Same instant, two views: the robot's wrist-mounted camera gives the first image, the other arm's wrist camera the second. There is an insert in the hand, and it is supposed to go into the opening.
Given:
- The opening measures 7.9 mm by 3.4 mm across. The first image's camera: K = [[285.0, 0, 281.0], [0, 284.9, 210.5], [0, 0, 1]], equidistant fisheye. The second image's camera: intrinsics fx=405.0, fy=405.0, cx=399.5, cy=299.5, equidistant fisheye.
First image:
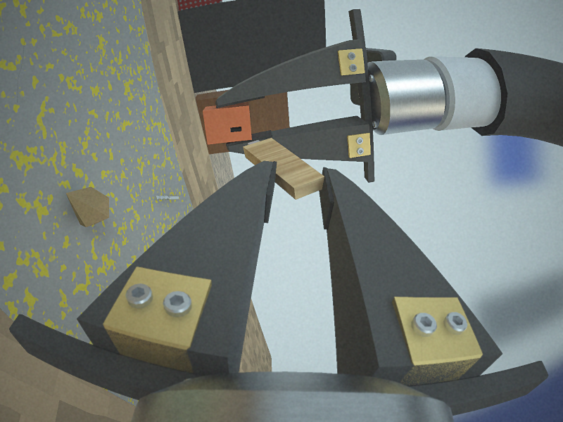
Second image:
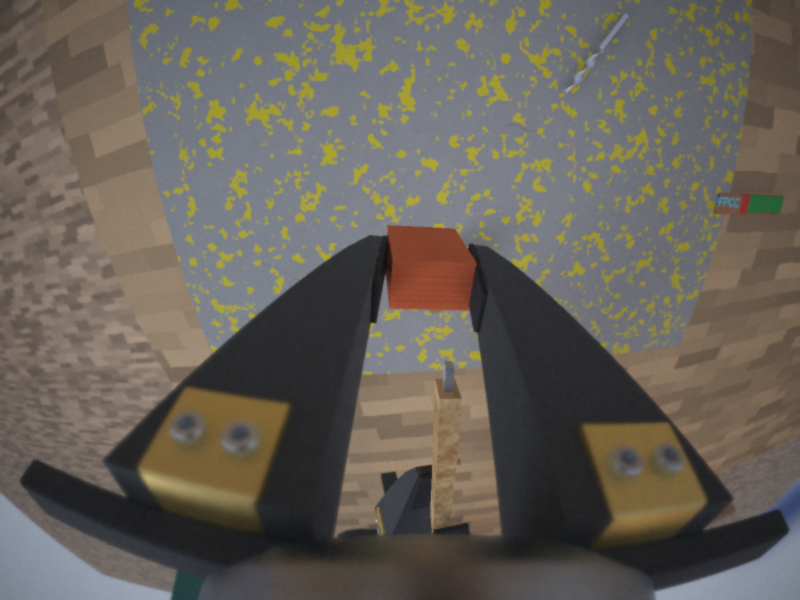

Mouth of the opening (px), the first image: [236, 129]
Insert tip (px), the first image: [253, 143]
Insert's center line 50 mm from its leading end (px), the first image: [290, 172]
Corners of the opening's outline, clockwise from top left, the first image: [230, 127], [241, 126], [241, 131], [230, 132]
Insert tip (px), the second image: [448, 363]
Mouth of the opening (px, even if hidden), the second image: [435, 294]
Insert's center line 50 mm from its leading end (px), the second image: [441, 488]
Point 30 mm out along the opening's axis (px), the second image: [426, 367]
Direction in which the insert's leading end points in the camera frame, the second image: [0.01, -0.99, -0.15]
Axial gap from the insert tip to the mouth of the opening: 20.0 mm
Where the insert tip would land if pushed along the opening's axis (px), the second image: [457, 311]
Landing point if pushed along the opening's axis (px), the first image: [252, 134]

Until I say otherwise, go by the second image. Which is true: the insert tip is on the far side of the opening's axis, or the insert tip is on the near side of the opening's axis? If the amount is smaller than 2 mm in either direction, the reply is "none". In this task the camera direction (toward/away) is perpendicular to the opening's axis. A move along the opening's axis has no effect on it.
Near side

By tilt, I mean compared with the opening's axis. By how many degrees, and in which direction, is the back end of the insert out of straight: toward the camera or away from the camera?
19°, toward the camera

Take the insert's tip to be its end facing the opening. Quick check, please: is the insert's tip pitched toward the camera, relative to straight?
No

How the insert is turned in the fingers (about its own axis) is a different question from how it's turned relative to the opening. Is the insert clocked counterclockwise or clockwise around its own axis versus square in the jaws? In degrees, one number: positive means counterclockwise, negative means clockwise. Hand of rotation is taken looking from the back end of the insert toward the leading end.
+15

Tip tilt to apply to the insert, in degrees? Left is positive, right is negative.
-6°
